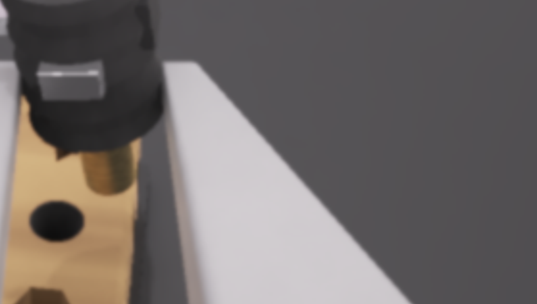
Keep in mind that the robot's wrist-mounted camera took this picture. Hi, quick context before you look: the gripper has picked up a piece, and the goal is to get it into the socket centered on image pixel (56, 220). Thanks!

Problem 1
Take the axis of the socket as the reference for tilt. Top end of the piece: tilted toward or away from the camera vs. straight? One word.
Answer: away
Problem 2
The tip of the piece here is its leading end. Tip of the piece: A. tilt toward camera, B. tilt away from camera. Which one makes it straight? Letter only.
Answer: B
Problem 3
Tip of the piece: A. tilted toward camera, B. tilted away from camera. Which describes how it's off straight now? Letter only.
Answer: A
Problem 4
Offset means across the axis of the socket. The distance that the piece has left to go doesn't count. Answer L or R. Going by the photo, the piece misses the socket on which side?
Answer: R
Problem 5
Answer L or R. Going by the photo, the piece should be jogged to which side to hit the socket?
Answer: L
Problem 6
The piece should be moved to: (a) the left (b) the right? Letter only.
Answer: a
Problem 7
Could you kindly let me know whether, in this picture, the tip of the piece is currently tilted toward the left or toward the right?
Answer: The tip is tilted toward the right.
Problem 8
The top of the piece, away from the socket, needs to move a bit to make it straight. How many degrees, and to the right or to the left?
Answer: 9° to the right
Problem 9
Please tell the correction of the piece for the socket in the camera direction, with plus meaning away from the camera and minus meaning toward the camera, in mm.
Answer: +2 mm
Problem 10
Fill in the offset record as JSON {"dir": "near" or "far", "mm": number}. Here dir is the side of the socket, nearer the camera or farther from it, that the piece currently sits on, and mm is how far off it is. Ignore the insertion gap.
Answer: {"dir": "near", "mm": 2}
